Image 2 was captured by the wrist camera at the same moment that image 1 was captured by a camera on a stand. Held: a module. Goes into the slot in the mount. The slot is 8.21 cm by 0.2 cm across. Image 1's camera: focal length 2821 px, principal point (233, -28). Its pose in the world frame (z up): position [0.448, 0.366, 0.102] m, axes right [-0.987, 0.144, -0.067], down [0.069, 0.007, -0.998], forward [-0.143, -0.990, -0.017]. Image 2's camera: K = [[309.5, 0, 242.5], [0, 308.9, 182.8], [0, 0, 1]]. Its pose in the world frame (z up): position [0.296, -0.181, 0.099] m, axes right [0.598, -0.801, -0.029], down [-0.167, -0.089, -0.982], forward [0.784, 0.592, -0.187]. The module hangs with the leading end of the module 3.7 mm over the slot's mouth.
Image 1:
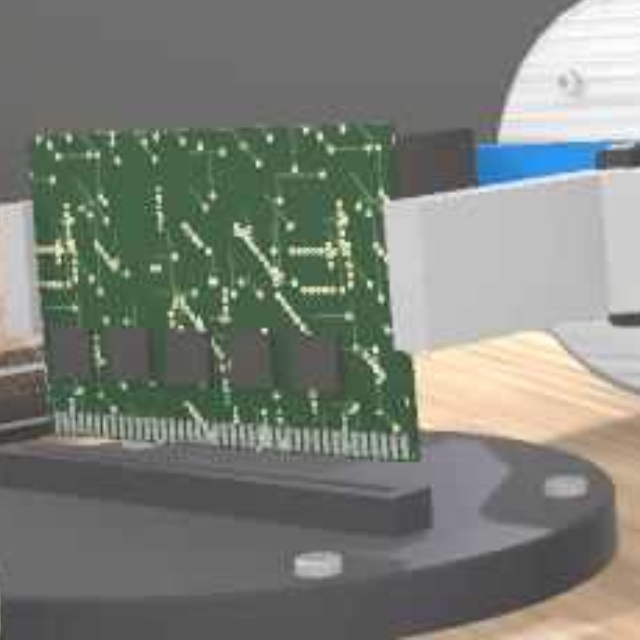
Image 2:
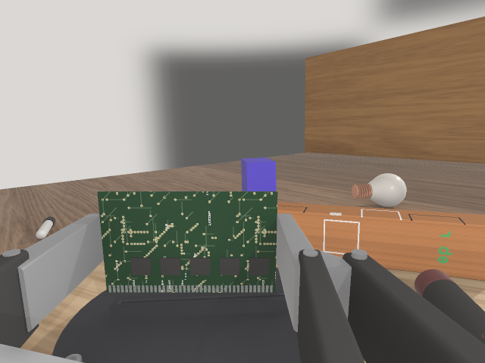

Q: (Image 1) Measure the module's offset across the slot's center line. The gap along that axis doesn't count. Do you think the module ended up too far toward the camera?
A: Yes

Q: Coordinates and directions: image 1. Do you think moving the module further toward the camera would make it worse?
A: Yes

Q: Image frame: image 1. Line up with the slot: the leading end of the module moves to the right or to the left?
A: left

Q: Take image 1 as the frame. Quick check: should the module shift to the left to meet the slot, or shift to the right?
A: It should shift to the left.

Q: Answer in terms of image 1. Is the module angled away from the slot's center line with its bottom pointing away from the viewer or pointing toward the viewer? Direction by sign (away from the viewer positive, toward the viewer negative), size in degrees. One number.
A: -2
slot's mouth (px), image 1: (196, 467)
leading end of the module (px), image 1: (224, 446)
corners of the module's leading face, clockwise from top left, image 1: (58, 434), (65, 433), (411, 460), (404, 462)
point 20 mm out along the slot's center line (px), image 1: (188, 342)
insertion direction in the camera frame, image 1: [0.07, 1.00, 0.02]
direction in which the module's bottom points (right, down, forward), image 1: [0.08, 1.00, -0.01]
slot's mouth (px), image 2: (204, 298)
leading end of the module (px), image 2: (191, 292)
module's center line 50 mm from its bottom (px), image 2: (187, 192)
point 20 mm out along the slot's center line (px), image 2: (202, 260)
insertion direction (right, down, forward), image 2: [0.03, 0.98, 0.19]
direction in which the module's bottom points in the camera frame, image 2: [0.00, 0.98, 0.20]
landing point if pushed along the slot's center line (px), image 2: (191, 299)
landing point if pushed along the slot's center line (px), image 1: (225, 469)
